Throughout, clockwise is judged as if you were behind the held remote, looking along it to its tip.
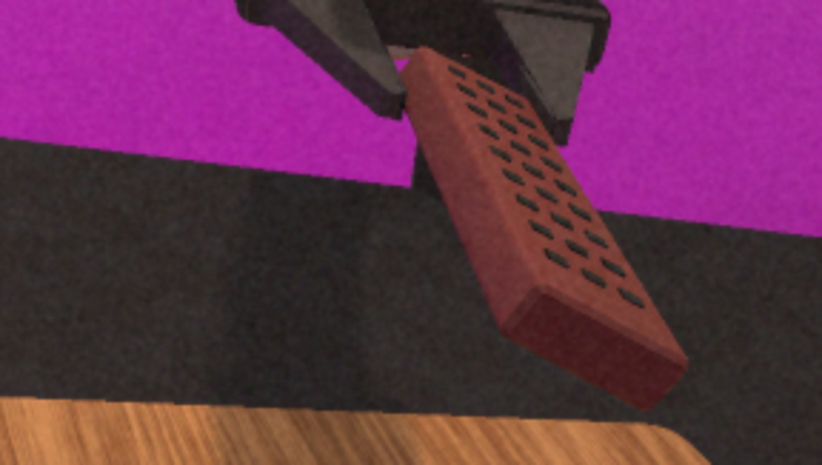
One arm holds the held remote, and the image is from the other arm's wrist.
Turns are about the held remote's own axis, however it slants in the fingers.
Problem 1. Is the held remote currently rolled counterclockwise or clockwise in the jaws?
Counterclockwise
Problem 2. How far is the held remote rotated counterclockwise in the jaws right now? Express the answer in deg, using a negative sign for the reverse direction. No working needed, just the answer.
21
